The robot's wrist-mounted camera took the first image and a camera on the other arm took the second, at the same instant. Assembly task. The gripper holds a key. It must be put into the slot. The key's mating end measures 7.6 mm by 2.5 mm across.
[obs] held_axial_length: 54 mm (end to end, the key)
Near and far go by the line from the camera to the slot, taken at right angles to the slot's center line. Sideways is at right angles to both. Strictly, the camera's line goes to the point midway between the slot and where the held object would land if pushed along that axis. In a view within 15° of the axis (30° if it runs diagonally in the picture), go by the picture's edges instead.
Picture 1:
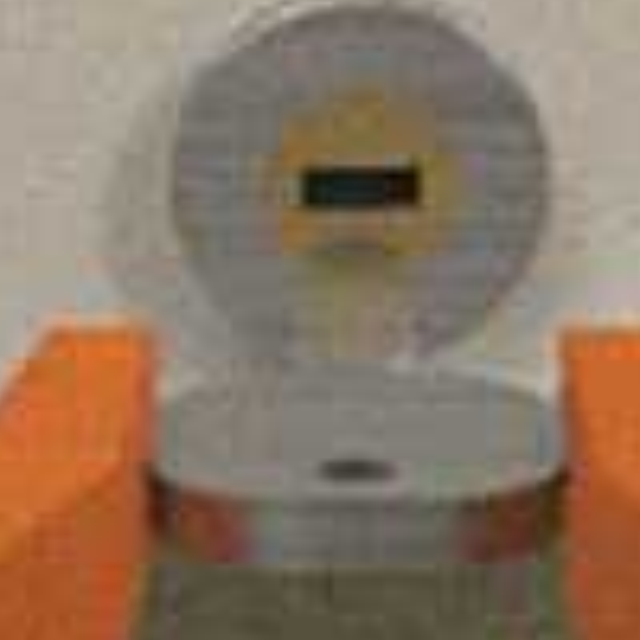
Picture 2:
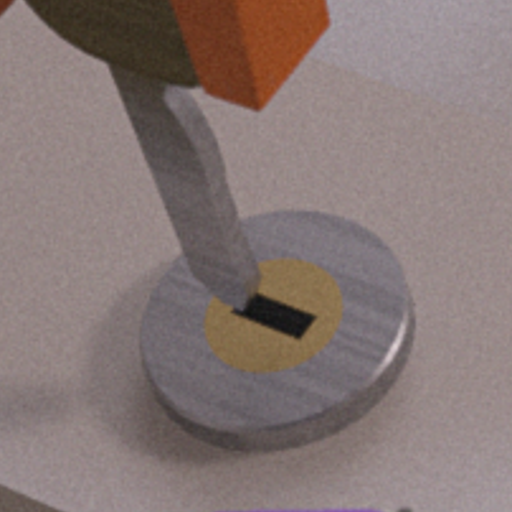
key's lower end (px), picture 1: (363, 257)
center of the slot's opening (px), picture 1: (361, 187)
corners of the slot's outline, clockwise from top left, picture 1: (300, 165), (421, 164), (421, 209), (301, 210)
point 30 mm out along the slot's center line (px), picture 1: (373, 308)
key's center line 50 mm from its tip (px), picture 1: (356, 504)
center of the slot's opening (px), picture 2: (273, 314)
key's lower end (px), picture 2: (240, 297)
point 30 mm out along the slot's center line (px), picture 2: (203, 119)
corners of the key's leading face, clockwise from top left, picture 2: (237, 284), (257, 291), (243, 310), (223, 303)
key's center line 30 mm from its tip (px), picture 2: (158, 85)
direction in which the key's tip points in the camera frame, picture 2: [0.06, 0.67, 0.74]
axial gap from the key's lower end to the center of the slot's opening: 7 mm
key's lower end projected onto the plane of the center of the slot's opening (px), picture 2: (256, 339)
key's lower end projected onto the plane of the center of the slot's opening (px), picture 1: (361, 231)
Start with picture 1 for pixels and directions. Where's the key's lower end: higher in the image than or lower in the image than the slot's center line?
lower
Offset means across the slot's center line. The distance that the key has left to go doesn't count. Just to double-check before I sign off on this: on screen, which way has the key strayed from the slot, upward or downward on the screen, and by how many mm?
Downward, 3 mm
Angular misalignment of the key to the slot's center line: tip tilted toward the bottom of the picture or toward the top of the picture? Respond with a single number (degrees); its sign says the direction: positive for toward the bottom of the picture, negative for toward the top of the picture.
1
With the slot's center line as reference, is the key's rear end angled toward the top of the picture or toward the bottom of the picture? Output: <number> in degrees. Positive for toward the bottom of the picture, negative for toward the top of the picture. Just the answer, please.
-1
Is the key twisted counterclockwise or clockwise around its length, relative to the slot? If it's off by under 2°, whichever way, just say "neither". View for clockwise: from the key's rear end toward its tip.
neither
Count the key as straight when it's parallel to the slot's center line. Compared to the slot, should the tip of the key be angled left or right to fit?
Left.
